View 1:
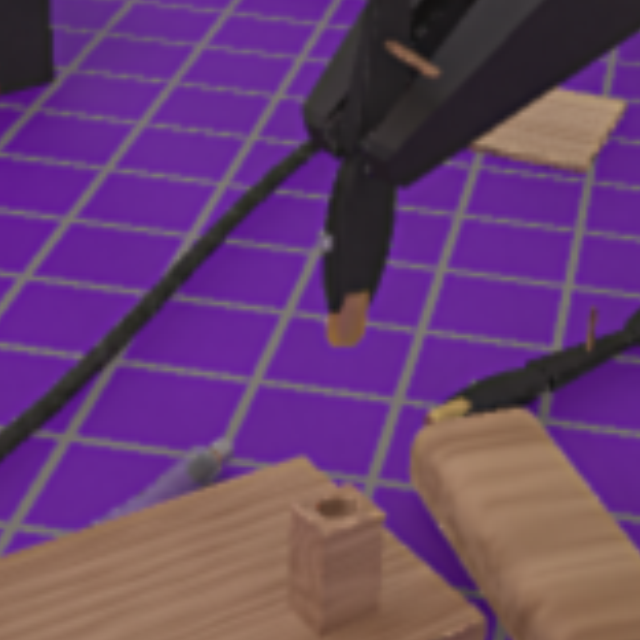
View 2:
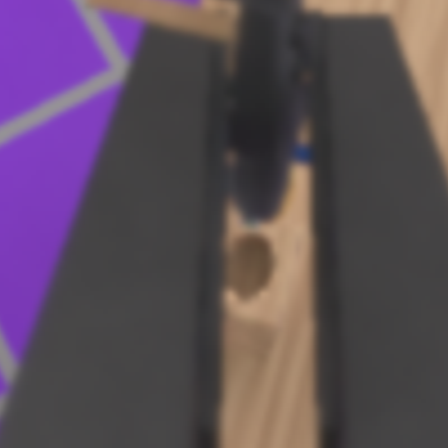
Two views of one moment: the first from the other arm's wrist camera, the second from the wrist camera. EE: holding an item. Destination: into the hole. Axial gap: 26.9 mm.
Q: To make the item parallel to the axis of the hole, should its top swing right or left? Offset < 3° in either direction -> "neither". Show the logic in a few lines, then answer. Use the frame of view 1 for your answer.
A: Tip at [344, 340]
30 mm back along its center line: [372, 132]
If it were straight, that would be at [353, 129]
The difference has a component of 19.2 px right
At about 8.07 px/mm, that's 19.2 / 8.07 = 2.4 mm
Its top leans asin(2.4 / 30) = 5° that way, so its tip points left
So: Left
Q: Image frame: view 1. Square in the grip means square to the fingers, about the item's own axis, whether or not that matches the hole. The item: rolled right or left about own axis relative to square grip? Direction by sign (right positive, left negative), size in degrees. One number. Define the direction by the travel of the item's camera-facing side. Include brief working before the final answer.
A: Across its tip, its midline runs from [330, 344] to [357, 337]
Square in the fingers, that would run from [332, 346] to [355, 335]
So it's rolled about 15° left
So: -15
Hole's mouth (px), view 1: [338, 506]
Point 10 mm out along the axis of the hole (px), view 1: [340, 447]
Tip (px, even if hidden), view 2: [268, 193]
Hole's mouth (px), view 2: [249, 265]
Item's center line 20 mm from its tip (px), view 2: [268, 133]
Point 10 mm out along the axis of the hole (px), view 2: [255, 241]
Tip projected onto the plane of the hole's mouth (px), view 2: [250, 265]
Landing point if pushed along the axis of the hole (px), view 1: [337, 506]
